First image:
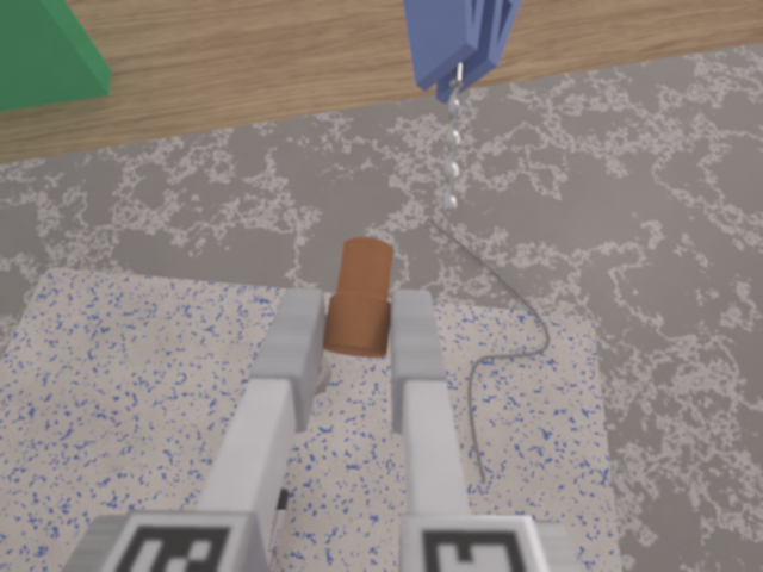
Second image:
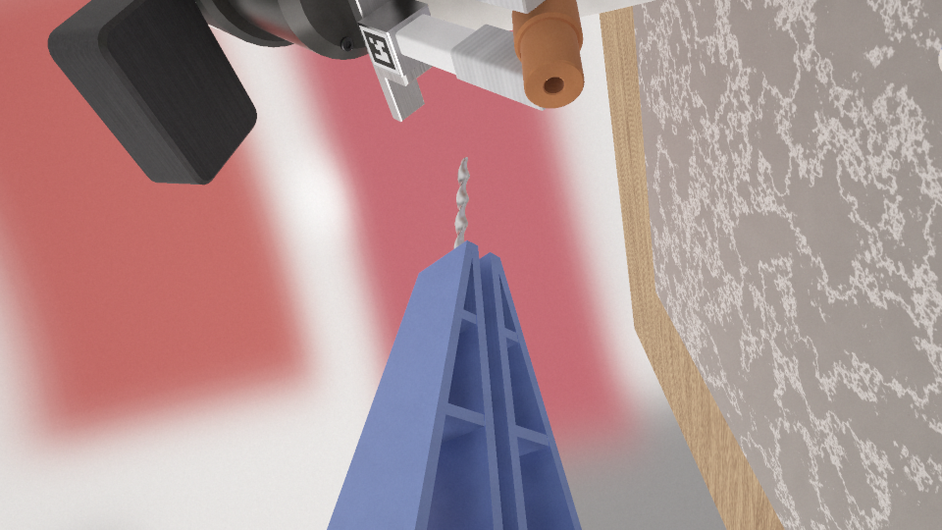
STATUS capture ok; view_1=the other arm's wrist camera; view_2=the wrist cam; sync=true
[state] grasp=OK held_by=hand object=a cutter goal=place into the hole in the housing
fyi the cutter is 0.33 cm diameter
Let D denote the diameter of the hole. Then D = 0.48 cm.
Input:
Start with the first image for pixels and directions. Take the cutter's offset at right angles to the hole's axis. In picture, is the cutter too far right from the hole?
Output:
Yes
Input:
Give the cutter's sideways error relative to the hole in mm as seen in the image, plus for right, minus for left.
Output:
+19.1 mm
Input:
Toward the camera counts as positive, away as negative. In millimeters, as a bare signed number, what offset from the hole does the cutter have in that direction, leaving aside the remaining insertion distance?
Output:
26.4
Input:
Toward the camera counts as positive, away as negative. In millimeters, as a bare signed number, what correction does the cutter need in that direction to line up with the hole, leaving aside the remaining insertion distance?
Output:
-26.4
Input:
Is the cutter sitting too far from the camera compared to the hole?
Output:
No
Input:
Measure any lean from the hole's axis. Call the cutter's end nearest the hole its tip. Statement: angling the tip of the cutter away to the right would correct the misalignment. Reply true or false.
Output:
false
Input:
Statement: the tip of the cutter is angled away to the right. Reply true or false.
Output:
true
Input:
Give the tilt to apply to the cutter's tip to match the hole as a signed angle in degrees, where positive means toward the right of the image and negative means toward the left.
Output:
-2°
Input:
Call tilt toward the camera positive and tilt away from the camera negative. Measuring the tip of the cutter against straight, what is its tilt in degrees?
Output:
-2°
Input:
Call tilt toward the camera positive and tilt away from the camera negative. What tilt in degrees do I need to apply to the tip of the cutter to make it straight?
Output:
+2°
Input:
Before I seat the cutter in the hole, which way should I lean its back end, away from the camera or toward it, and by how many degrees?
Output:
Away from the camera, by 2 degrees.
